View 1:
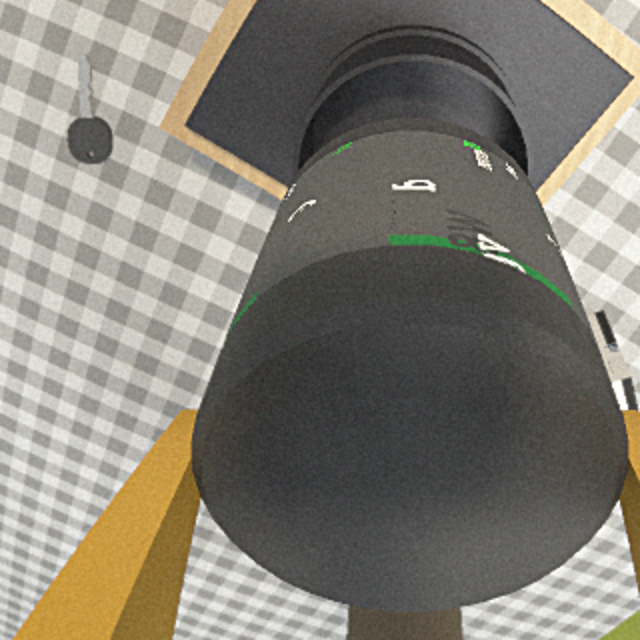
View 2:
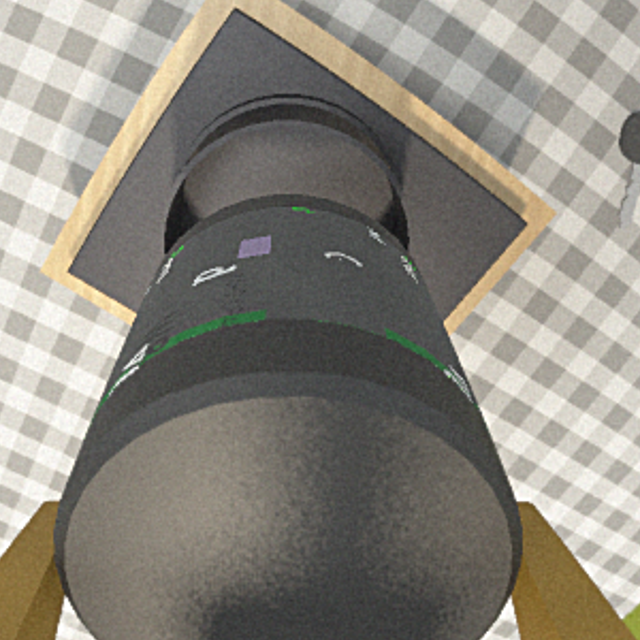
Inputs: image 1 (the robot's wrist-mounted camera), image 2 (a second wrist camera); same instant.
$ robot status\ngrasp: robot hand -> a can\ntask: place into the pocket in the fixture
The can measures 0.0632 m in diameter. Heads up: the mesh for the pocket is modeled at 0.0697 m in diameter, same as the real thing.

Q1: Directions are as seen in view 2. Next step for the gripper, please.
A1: It's lined up and straight, so slide it straight in.
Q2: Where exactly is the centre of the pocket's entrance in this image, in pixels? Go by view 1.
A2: [413, 173]
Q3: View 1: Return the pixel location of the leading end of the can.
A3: [411, 245]
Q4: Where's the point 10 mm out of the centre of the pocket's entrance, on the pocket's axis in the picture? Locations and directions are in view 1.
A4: [413, 185]
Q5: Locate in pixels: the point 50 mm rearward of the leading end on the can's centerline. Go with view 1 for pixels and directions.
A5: [410, 378]
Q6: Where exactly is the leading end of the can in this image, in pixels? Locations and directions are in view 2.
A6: [288, 331]
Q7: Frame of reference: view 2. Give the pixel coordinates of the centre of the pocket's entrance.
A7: [286, 248]
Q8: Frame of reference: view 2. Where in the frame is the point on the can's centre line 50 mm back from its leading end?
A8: [288, 466]
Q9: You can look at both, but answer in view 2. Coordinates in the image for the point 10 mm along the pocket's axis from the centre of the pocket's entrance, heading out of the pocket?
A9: [286, 260]
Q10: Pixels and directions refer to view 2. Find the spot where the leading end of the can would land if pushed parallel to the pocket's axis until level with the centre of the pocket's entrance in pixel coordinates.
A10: [288, 253]
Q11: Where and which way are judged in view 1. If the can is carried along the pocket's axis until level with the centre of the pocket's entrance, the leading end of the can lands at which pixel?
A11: [411, 168]
